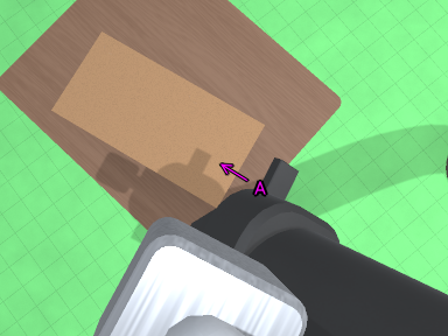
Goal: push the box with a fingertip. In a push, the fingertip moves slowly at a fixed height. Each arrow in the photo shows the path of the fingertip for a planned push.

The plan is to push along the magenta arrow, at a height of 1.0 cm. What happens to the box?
It slides along with almost no turn.
